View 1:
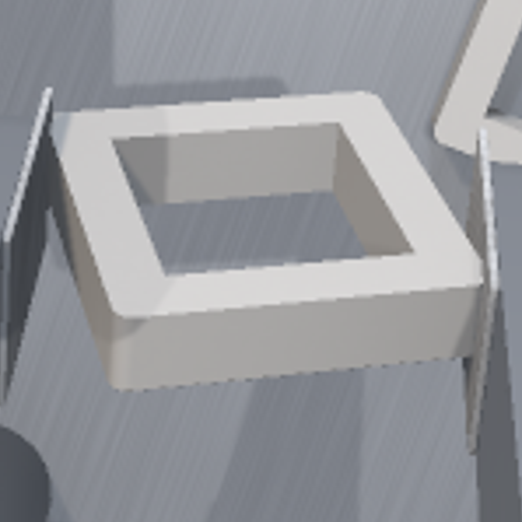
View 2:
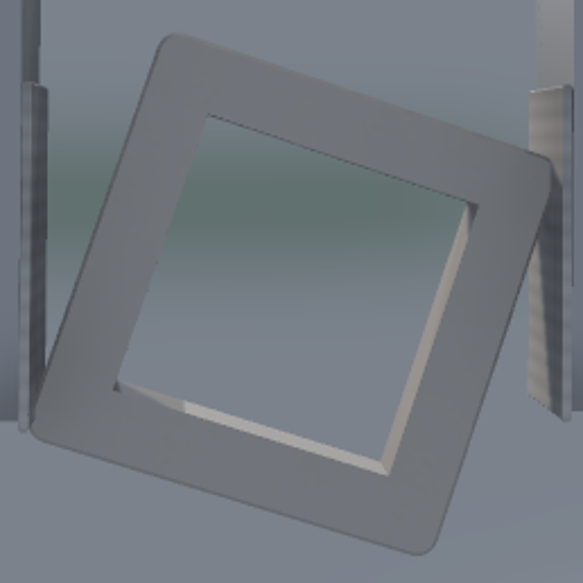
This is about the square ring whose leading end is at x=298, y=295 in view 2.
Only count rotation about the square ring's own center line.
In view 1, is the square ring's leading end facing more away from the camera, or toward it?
away
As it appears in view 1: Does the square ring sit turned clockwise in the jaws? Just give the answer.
no
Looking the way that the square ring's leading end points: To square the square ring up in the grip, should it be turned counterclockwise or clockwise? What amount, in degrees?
clockwise, 18 deg
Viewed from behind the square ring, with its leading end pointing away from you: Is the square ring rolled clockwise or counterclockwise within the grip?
counterclockwise
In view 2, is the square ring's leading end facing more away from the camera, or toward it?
toward
